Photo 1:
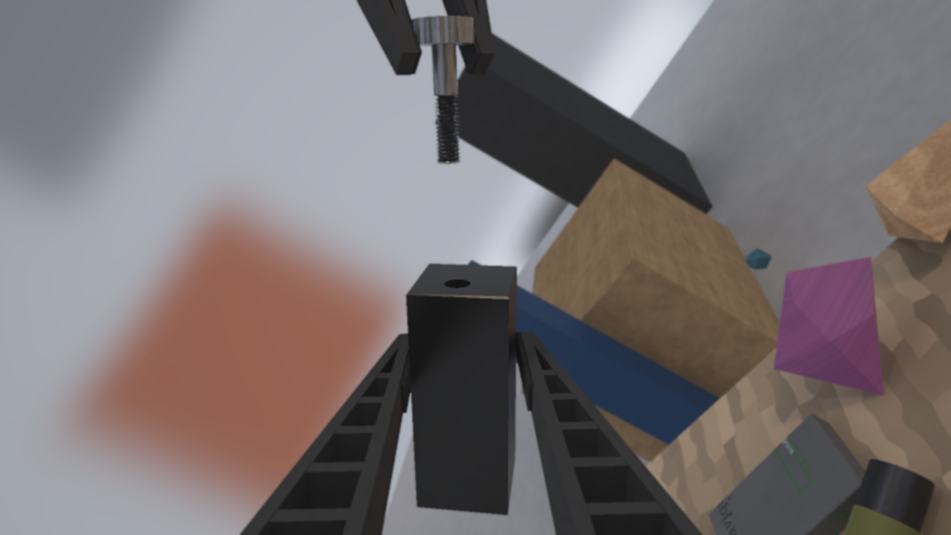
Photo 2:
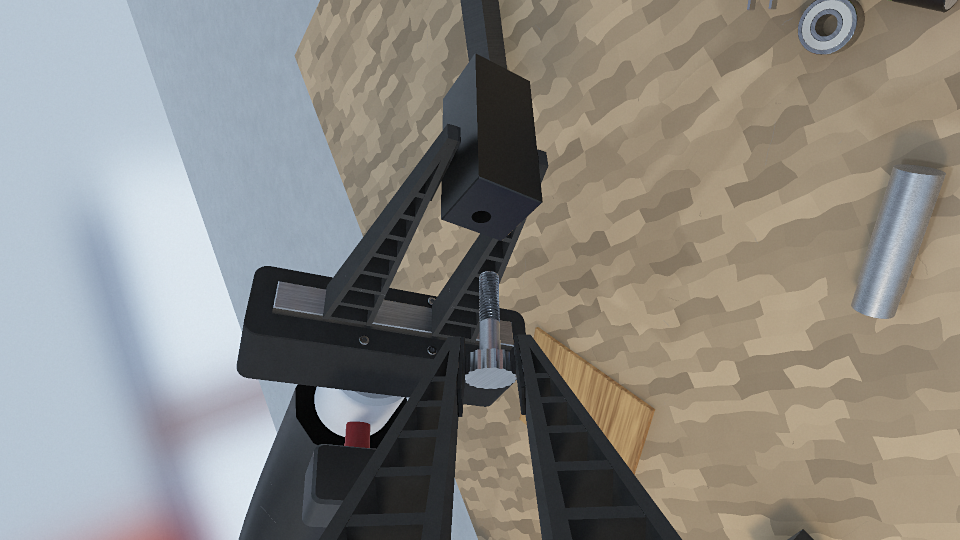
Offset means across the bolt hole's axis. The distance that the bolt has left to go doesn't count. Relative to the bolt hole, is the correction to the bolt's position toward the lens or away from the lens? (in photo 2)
Away from the lens

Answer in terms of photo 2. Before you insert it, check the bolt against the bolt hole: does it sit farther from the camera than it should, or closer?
Closer

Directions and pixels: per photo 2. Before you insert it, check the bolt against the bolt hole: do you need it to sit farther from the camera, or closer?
Farther

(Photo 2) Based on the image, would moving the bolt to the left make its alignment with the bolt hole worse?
No

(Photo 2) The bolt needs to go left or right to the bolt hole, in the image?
Left
